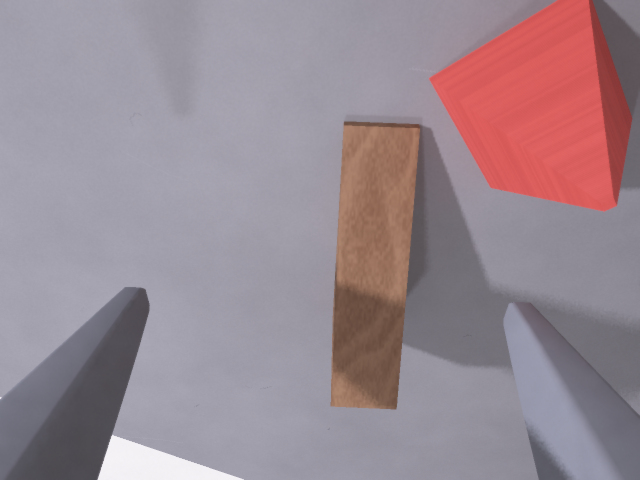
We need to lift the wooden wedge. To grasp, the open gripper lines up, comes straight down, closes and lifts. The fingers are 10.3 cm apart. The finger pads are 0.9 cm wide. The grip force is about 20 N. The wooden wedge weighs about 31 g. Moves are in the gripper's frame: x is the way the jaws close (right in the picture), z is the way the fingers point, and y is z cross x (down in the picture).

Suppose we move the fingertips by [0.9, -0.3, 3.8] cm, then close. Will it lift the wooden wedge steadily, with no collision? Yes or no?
Yes

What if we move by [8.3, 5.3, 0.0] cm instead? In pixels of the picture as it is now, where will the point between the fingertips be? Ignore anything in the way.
[558, 420]

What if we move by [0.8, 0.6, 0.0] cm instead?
[354, 319]

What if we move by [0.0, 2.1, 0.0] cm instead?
[324, 352]

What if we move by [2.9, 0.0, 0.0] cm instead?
[426, 308]

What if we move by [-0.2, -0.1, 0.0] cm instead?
[320, 301]

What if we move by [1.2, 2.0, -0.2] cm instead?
[361, 355]

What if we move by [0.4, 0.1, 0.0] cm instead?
[340, 307]
